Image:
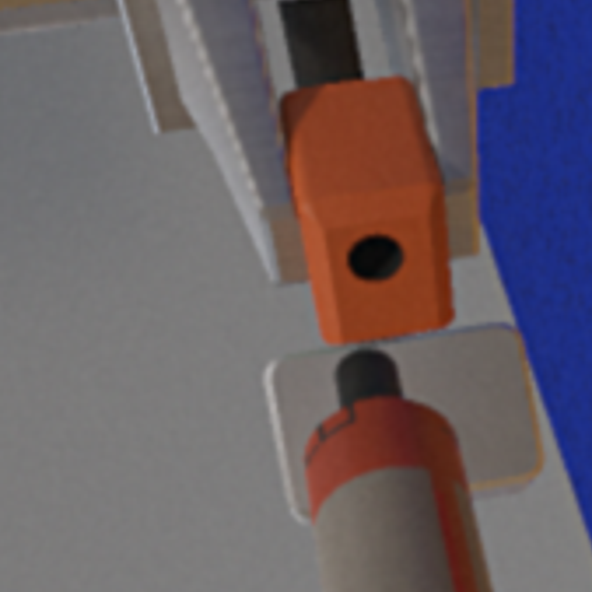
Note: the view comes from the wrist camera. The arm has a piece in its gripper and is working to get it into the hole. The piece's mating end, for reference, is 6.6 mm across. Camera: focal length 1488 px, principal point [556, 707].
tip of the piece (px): [366, 371]
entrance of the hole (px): [375, 258]
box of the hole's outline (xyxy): [346, 233, 404, 282]
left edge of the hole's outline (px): [346, 264]
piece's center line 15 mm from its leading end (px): [385, 476]
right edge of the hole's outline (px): [404, 252]
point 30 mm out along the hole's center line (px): [417, 434]
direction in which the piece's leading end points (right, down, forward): [-0.20, -0.80, 0.57]
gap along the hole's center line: 29.2 mm
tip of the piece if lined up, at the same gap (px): [416, 428]
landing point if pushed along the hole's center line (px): [328, 198]
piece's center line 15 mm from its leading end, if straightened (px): [388, 475]
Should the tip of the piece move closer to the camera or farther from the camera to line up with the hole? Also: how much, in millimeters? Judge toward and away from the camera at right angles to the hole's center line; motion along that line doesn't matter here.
9.3 mm farther
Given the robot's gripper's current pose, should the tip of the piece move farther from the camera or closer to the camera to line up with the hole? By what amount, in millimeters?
9.3 mm farther
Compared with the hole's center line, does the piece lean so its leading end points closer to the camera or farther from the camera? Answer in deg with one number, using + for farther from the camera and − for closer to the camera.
0.1
